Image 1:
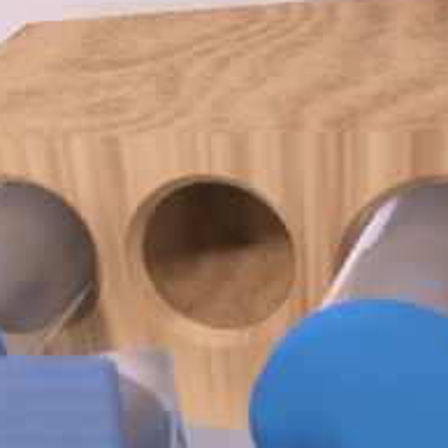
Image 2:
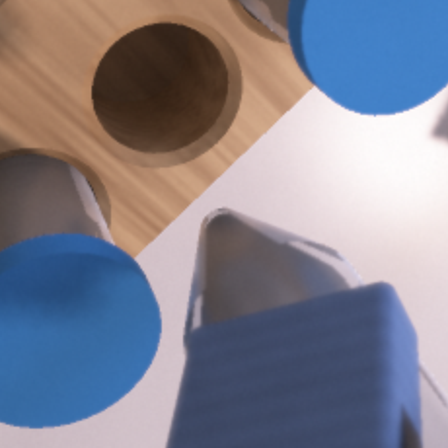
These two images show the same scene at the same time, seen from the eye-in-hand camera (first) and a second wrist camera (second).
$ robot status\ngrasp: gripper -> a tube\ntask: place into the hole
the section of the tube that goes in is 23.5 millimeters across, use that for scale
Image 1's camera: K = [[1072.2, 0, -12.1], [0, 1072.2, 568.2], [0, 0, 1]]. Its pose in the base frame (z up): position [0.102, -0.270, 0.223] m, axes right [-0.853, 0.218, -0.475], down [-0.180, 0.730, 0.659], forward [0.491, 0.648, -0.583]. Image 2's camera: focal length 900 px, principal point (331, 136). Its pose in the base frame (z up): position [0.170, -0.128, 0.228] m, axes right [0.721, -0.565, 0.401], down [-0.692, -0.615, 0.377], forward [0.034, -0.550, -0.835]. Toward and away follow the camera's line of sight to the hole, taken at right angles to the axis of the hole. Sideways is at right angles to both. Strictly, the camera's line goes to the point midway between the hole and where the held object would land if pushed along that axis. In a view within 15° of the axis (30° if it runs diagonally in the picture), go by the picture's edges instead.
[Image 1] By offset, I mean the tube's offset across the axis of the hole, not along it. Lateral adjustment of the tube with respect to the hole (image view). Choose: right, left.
Left
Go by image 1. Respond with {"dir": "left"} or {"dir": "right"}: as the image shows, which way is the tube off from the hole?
{"dir": "right"}
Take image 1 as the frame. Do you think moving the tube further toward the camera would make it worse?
Yes
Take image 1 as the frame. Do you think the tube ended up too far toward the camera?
Yes
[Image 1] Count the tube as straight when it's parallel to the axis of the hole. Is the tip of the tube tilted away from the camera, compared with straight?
Yes
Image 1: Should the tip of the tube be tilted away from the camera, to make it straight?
No
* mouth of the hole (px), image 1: (211, 265)
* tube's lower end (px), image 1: (153, 368)
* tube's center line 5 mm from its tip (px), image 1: (139, 387)
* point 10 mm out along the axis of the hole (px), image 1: (187, 300)
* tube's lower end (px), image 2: (220, 225)
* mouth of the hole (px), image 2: (165, 93)
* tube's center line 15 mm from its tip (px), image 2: (257, 289)
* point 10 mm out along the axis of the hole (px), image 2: (180, 114)
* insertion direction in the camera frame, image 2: [-0.40, -0.38, 0.83]
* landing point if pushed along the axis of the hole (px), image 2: (161, 134)
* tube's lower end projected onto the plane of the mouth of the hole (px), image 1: (246, 235)
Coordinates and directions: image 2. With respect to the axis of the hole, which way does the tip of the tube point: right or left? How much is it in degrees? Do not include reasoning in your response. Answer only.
left, 1.1°
